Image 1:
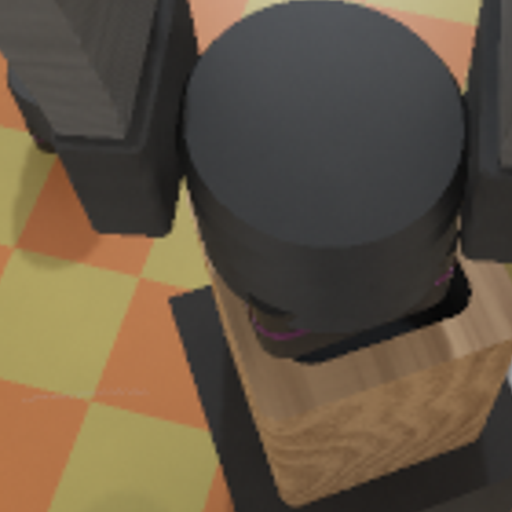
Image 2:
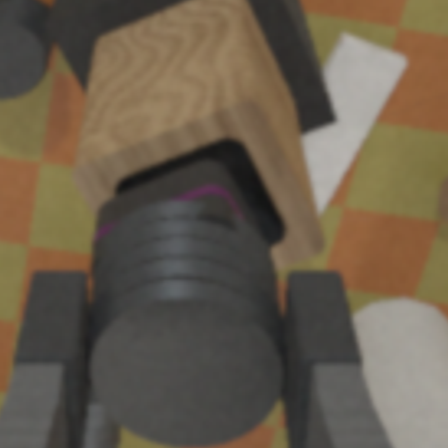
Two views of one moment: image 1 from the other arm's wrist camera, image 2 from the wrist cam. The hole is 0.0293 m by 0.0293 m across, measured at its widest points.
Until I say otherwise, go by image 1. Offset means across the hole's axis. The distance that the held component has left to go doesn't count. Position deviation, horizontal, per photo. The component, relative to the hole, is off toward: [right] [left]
Left

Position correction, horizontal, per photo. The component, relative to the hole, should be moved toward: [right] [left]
Right

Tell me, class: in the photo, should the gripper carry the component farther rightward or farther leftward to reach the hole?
It should carry it farther rightward.

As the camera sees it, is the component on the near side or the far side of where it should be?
the near side

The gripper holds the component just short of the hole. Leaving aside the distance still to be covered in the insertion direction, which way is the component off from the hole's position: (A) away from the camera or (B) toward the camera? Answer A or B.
B

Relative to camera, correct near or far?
Far

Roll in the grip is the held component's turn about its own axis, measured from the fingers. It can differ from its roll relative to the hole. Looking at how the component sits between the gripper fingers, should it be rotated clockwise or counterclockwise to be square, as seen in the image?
Clockwise
